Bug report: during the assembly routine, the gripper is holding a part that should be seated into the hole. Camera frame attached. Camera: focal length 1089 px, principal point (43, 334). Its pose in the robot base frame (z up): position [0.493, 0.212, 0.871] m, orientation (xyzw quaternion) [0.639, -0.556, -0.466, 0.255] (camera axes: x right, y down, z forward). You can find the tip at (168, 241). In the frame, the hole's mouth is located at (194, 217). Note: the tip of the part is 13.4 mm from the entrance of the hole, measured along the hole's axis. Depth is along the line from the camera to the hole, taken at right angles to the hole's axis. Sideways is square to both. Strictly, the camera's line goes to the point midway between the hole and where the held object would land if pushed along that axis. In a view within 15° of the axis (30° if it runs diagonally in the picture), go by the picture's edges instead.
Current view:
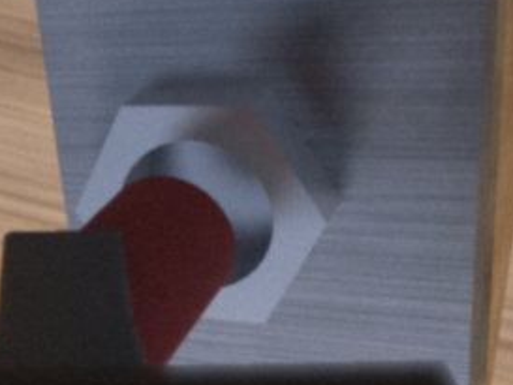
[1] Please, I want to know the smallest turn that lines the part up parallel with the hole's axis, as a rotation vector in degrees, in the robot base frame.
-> [0, 0, 0]

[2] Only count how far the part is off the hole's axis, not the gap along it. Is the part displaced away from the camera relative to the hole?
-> No

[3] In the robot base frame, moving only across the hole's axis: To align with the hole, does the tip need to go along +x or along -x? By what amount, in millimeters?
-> -x, 1 mm
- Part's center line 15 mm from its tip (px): (134, 280)
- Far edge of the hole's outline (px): (151, 268)
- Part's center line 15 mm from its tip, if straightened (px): (135, 280)
